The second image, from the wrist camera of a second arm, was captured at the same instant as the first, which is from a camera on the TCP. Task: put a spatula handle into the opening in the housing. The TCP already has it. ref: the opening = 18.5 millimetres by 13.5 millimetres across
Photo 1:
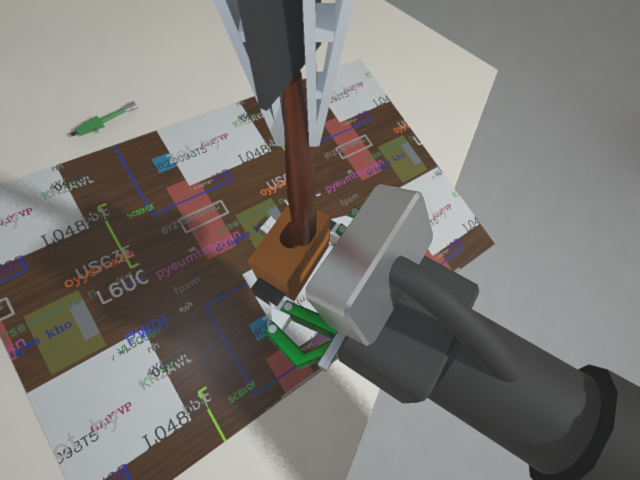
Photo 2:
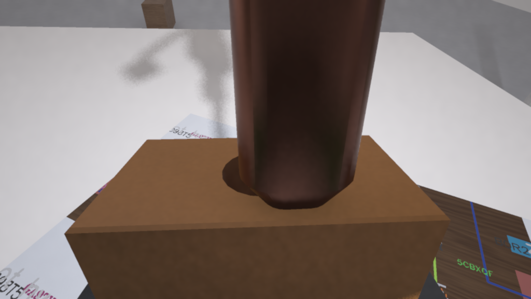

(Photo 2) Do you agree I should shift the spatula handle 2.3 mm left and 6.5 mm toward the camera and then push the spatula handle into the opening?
Not yet. That move goes the wrong way. Shift the spatula handle 2.3 mm left and 6.5 mm away from the camera. Then guide it straight in.

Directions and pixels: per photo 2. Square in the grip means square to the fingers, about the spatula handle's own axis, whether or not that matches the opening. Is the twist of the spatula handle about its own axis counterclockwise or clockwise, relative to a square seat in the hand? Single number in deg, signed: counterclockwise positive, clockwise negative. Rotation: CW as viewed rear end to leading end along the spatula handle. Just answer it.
-29
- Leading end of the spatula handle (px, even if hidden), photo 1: (305, 237)
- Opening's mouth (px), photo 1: (293, 234)
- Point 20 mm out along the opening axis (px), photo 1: (291, 216)
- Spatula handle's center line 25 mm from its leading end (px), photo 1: (303, 215)
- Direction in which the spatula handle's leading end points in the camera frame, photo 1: [0.00, 0.42, 0.91]
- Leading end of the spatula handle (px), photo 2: (295, 194)
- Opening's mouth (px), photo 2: (280, 170)
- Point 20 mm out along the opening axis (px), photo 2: (283, 34)
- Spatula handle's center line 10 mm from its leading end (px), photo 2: (298, 127)
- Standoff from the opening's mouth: 0.1 mm
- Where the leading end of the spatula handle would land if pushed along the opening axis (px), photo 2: (294, 195)
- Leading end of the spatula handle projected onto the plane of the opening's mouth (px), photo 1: (305, 237)

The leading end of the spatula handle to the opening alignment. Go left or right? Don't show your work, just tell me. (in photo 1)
Left

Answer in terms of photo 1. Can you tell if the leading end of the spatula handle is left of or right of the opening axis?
Right

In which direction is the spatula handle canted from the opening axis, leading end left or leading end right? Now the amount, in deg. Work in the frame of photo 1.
0°

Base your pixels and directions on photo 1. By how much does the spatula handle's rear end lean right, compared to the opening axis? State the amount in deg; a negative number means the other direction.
0
